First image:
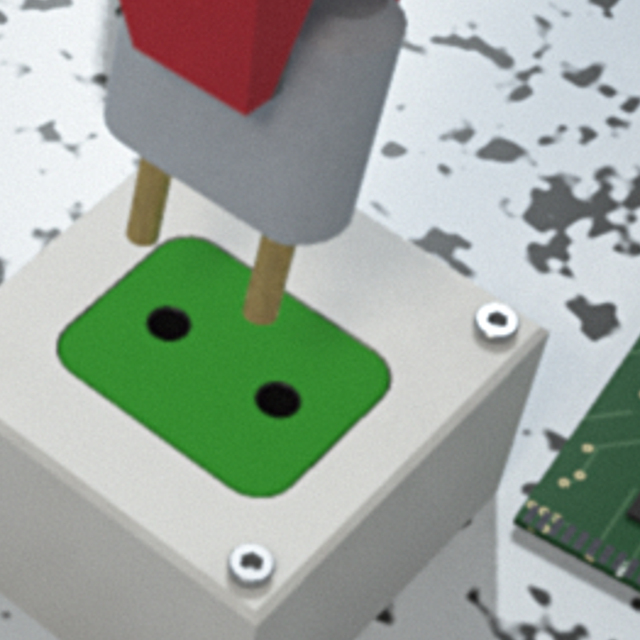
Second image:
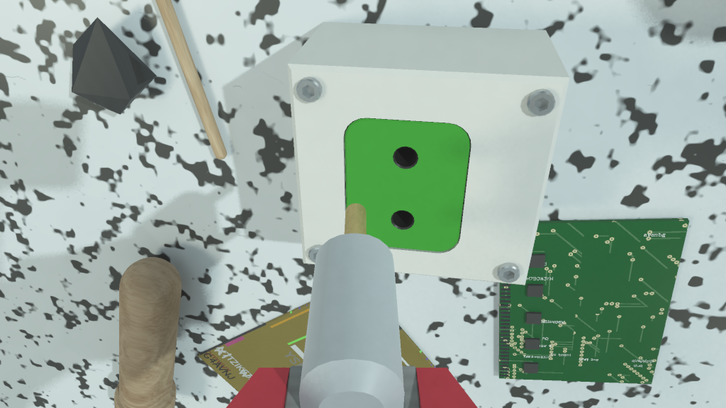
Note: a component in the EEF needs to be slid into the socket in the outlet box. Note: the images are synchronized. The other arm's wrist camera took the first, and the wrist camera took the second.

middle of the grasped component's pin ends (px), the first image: (199, 276)
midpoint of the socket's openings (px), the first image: (222, 361)
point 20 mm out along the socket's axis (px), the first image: (237, 269)
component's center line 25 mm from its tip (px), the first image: (234, 126)
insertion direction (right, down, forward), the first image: [0.04, 0.62, 0.78]
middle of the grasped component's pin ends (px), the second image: (356, 246)
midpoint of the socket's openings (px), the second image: (404, 190)
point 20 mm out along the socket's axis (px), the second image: (396, 234)
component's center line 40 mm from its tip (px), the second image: (353, 396)
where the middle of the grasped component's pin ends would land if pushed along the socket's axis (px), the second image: (372, 187)
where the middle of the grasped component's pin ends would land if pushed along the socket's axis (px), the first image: (183, 396)
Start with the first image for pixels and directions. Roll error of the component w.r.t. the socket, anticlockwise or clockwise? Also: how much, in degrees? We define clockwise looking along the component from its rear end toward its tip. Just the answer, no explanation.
0°
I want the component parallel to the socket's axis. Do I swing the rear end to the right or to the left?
left
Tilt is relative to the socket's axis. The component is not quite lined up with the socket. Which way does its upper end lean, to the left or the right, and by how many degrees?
To the right, 4°
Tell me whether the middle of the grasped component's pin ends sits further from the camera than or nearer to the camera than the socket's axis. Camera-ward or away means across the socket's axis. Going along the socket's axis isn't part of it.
nearer
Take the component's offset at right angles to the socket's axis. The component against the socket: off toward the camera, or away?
toward the camera
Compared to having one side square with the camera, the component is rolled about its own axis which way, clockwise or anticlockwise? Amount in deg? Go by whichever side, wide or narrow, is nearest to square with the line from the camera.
clockwise, 29°
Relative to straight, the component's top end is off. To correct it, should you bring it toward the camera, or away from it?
toward
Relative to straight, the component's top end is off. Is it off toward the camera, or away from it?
away
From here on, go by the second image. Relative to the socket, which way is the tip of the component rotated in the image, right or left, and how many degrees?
Left, 9 degrees
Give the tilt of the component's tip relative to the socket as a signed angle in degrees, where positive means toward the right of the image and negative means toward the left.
-9°
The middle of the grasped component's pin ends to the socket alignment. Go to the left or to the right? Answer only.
right
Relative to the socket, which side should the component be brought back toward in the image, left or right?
Right
